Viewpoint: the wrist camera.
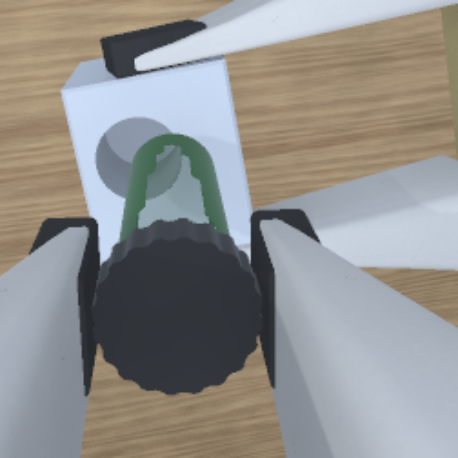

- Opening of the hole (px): (138, 159)
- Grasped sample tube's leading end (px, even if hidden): (172, 173)
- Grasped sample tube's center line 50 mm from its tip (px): (175, 252)
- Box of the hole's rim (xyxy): [95, 117, 182, 200]
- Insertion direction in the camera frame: [-0.02, -0.24, 0.97]
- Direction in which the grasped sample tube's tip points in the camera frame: [-0.02, -0.24, 0.97]
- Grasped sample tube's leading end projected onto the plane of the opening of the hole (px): (172, 163)
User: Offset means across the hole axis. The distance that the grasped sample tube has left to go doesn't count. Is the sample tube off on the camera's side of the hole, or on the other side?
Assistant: the other side
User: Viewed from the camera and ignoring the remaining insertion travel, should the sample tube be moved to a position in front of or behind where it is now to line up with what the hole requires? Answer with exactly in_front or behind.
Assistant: in_front
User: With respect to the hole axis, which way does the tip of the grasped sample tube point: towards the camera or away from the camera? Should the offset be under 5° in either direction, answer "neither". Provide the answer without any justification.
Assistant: neither
